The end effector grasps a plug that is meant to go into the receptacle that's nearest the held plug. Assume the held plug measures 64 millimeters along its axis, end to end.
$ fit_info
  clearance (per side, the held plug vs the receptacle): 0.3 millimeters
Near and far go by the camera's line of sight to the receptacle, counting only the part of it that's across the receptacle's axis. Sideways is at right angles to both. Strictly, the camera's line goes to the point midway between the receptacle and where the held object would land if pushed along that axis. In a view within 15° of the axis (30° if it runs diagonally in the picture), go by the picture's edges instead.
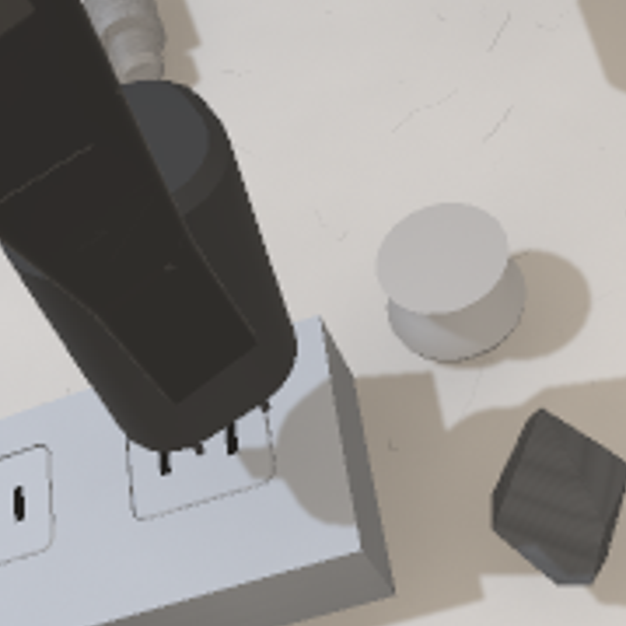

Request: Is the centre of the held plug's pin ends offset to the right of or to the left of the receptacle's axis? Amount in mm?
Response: Right, 7 mm
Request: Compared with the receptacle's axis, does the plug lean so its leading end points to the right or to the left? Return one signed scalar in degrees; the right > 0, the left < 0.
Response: -6
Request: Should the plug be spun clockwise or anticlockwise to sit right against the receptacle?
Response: clockwise
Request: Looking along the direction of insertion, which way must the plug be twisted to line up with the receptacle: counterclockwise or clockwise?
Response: clockwise
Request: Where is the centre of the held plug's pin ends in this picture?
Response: [226, 420]
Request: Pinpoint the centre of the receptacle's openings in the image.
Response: [197, 447]
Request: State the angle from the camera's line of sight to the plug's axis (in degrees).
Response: 32 deg
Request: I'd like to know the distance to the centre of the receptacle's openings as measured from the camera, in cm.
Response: 20.1 cm
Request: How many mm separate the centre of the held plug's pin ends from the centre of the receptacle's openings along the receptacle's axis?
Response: 8 mm
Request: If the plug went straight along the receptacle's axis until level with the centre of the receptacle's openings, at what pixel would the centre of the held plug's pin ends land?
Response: [243, 441]
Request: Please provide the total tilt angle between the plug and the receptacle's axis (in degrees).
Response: 7 deg
